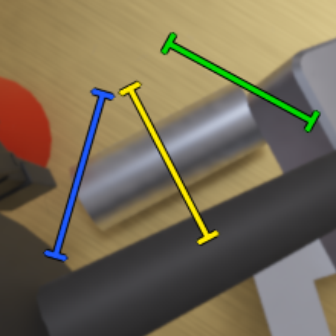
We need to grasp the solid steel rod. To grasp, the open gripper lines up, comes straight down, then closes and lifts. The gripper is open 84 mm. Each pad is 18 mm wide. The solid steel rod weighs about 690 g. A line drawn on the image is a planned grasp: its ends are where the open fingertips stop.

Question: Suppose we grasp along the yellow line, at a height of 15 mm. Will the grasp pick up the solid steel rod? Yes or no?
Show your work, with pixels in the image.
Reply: Open fingertips: [129, 88] and [207, 237]
Way in: clear.
The fingers overlap it by 20 mm from their tips.
Width at the pads: 34 mm
Once gripped, the pads press on it head-on.
Weight: about 690 g
Center of mass: [170, 154], 3 mm horizontally from the middle of where it's gripped
The pads can hold that.
Answer: Yes
